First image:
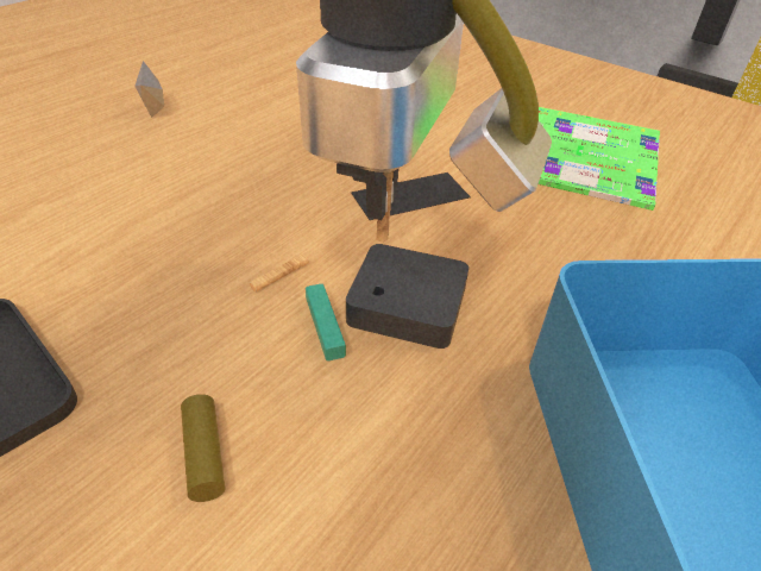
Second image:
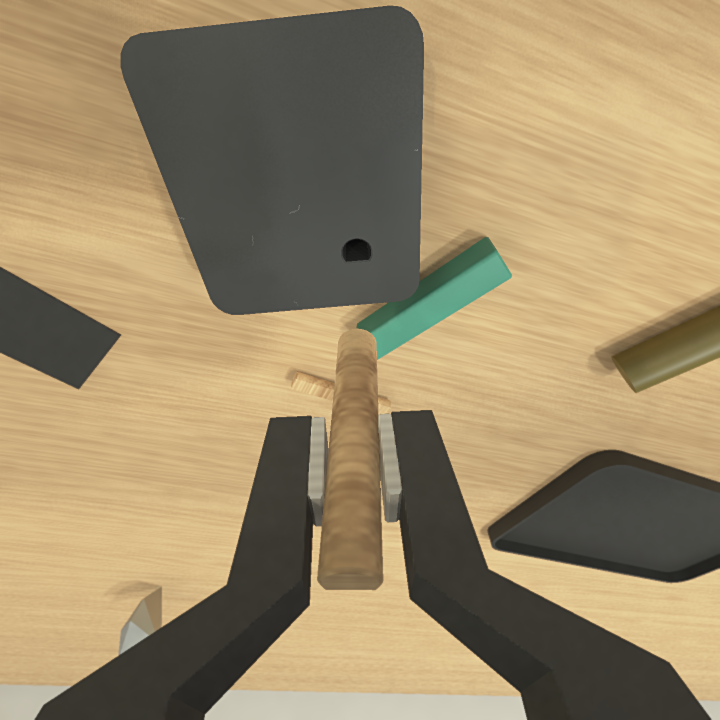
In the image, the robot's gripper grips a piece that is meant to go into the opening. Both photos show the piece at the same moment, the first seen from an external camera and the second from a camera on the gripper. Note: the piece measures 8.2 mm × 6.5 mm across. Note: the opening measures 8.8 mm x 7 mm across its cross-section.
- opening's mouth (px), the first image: [377, 290]
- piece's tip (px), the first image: [381, 238]
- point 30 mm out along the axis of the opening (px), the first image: [379, 256]
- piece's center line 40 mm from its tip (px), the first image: [385, 181]
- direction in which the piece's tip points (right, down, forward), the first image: [-0.05, 0.76, 0.65]
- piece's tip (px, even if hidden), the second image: [357, 342]
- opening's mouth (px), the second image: [356, 253]
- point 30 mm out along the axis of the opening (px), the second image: [359, 308]
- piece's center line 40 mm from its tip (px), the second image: [351, 523]
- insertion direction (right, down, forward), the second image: [-0.03, -0.66, 0.75]
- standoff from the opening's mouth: 44 mm
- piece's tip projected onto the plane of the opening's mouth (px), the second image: [353, 251]
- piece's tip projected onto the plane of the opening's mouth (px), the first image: [379, 290]
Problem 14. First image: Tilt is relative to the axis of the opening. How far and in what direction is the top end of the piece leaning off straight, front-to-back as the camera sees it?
2.3° away from the camera
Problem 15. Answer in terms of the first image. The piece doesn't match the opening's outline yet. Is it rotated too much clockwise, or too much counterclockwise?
It's rotated too much clockwise.
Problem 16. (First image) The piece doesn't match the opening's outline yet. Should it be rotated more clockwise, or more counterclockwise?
It should be rotated more counterclockwise.
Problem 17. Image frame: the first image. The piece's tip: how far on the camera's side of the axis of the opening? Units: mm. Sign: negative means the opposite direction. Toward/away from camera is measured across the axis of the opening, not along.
-1
